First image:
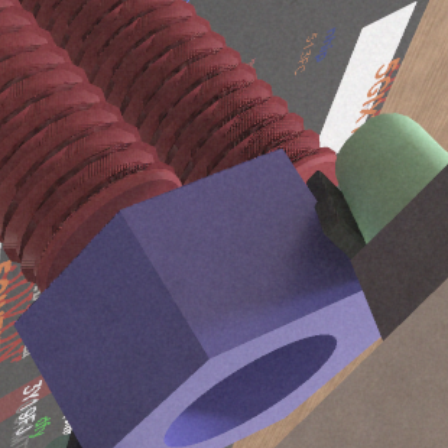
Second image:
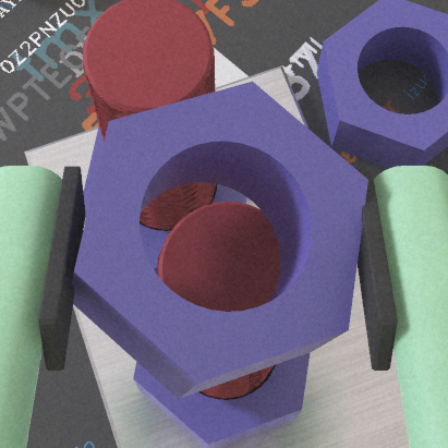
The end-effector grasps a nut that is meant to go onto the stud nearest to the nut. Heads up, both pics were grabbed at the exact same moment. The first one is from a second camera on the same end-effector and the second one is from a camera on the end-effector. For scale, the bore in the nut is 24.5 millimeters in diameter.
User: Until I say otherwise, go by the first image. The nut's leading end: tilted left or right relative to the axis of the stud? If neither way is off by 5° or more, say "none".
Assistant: right

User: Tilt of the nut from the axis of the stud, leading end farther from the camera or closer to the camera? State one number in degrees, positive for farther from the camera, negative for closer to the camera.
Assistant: -1

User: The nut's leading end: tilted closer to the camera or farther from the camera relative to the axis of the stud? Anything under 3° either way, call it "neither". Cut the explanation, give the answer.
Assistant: neither

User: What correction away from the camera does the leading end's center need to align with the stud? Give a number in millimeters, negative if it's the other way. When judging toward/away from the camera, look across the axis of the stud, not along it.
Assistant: 0.8
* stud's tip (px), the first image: [115, 241]
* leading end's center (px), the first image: [169, 258]
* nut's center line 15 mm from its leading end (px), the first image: [229, 356]
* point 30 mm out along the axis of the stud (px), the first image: [264, 412]
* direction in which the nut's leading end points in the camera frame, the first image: [-0.50, -0.81, 0.31]
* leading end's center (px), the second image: [204, 257]
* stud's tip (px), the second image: [228, 267]
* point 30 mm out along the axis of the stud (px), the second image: [230, 216]
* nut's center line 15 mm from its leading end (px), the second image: [220, 233]
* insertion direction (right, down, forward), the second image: [0.00, 0.36, 0.93]
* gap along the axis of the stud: 7.1 mm
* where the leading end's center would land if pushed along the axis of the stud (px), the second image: [205, 267]
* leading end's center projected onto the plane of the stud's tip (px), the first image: [135, 220]

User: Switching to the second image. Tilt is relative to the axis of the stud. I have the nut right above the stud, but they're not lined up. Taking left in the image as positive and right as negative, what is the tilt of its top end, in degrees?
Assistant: -9°

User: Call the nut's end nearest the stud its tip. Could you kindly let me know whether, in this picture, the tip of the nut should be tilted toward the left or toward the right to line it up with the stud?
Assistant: The tip should be tilted toward the right.
